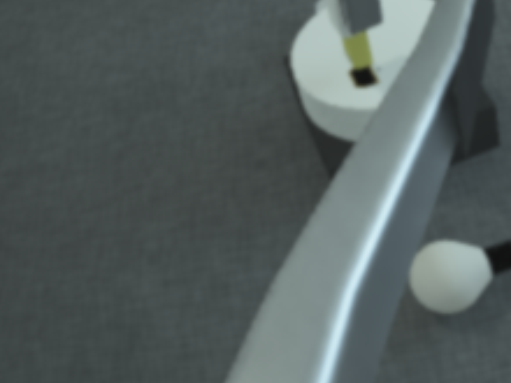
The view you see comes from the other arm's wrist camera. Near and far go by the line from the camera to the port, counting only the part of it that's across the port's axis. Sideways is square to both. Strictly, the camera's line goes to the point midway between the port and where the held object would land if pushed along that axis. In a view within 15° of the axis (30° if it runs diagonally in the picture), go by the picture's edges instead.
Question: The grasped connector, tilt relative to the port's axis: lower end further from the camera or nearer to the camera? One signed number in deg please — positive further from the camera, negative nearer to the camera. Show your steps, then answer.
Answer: Lower end at (358, 58)
10 mm back along its center line: (354, 39)
If it were straight, that would be at (354, 39)
The difference has a component of 0.2 px further from the camera
At about 1.68 px/mm, that's 0.2 / 1.68 = 0.1 mm
Its rear end leans asin(0.1 / 10) = 1° that way, so its lower end points nearer to the camera
=> -1
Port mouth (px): (362, 75)
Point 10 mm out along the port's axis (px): (358, 57)
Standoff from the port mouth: 8.0 mm
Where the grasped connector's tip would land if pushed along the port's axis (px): (362, 73)
